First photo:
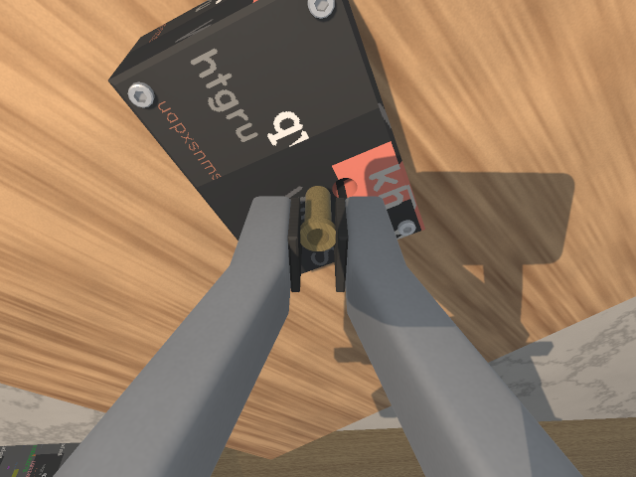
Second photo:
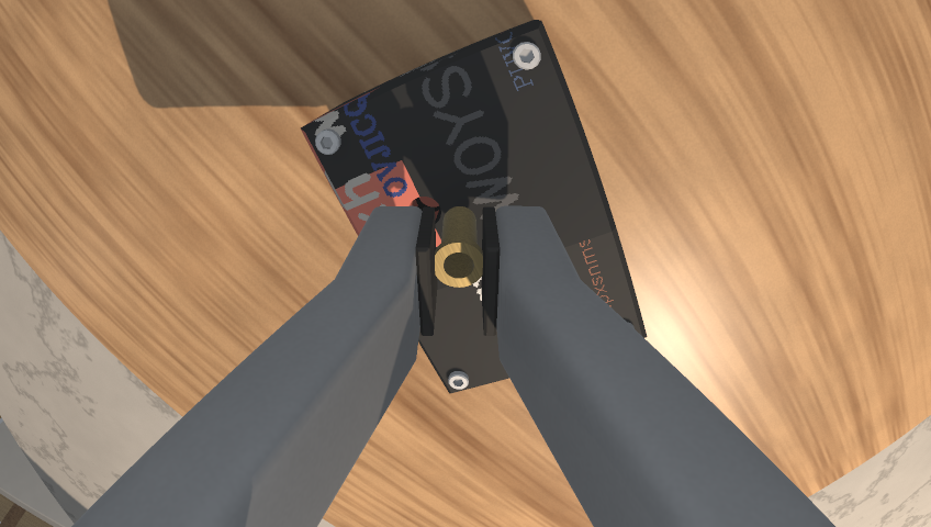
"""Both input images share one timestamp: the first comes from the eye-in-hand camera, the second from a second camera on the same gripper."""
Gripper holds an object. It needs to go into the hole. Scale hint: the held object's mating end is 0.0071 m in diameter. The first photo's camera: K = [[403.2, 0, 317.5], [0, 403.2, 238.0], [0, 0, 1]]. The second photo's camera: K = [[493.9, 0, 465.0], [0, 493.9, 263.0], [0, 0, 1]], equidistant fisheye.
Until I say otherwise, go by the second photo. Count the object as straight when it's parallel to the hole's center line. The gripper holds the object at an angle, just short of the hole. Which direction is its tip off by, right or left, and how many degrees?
Left, 6 degrees
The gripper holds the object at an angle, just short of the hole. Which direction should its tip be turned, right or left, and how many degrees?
Right, 6 degrees
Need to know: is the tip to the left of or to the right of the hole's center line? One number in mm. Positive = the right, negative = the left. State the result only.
+7.9
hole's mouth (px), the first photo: x=344, y=188
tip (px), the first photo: x=318, y=196
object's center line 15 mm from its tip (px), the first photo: x=318, y=229
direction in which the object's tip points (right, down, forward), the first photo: [0.00, -0.64, 0.77]
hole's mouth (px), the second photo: x=424, y=211
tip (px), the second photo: x=459, y=221
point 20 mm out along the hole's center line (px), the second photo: x=407, y=253
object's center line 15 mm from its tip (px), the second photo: x=458, y=257
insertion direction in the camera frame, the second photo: [0.09, -0.48, 0.88]
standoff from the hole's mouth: 3.7 mm
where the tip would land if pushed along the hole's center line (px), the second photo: x=461, y=214
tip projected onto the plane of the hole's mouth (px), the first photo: x=316, y=188
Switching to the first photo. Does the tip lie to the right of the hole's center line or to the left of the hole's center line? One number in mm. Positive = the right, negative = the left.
-8.0
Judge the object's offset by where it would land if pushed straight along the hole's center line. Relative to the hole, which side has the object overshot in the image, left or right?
Left
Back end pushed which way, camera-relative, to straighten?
Away from the camera.
